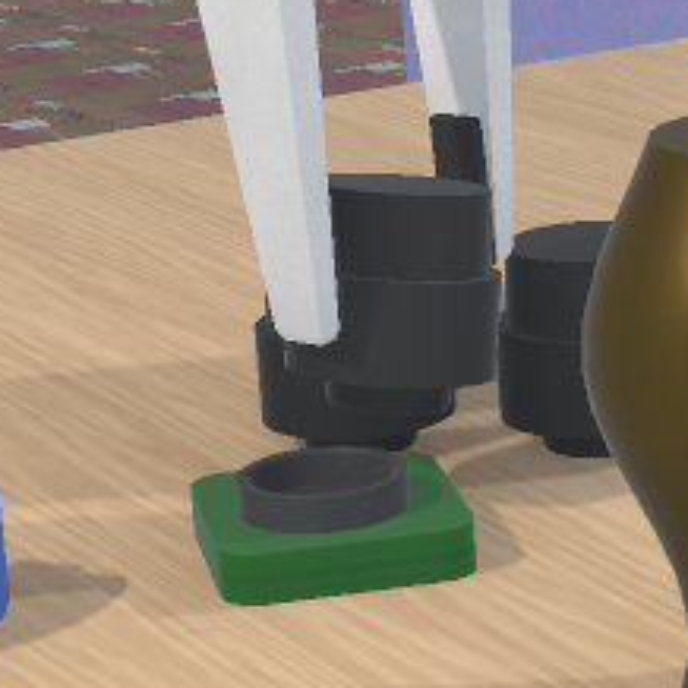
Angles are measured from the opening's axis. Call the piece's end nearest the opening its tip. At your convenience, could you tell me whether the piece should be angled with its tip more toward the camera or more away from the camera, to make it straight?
Away
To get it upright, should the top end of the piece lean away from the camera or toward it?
toward
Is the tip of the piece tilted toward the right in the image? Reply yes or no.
no
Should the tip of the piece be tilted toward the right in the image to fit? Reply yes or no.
yes
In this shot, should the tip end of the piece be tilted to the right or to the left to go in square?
It should be tilted to the right.
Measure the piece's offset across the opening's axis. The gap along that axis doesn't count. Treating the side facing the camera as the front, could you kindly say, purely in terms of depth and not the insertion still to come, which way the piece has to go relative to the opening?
Toward the front
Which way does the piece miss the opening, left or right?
right
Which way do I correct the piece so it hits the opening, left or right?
left
